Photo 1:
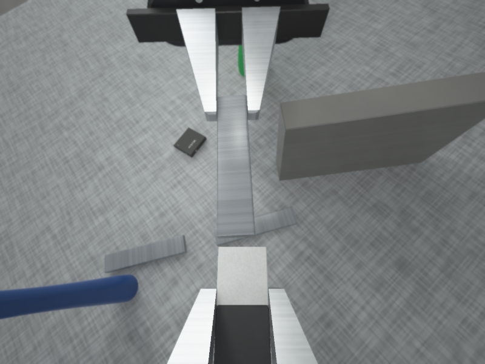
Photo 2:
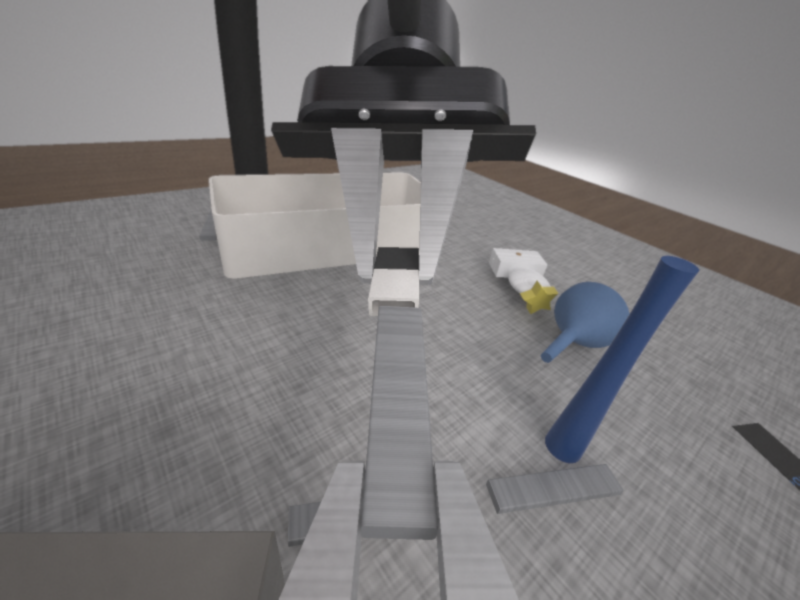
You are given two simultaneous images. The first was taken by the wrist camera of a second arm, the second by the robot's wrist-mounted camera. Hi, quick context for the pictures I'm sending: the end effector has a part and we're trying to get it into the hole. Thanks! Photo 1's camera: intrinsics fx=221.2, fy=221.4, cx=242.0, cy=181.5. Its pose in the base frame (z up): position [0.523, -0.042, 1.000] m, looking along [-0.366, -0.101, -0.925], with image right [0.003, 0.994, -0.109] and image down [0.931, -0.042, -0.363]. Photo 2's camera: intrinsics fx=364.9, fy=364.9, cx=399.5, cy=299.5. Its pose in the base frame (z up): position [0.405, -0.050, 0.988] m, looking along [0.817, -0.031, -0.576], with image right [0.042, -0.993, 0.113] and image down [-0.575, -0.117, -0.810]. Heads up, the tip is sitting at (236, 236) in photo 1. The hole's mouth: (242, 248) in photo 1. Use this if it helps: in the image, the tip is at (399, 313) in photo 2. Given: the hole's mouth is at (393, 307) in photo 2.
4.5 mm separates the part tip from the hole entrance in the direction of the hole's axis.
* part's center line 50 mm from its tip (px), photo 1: (233, 134)
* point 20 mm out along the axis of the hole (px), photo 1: (242, 201)
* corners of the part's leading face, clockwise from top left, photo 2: (378, 305), (421, 307), (420, 320), (377, 318)
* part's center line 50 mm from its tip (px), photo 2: (399, 436)
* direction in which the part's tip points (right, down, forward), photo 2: [0.00, -0.59, 0.80]
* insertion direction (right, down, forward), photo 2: [0.04, -0.59, 0.80]
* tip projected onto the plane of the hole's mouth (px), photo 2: (400, 305)
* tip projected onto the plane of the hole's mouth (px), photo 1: (236, 247)

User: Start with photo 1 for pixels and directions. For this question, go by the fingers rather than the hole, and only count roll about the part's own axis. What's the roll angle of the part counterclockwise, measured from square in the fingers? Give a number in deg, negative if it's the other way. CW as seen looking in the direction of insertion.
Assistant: -4

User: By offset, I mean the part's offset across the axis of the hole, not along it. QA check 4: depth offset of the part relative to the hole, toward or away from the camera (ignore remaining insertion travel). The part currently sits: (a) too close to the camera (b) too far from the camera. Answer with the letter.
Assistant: a

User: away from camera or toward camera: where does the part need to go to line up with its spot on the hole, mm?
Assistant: away from camera, 1.0 mm

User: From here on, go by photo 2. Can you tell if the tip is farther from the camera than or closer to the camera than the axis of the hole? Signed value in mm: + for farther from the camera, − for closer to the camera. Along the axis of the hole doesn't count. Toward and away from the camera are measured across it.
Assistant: -1.2
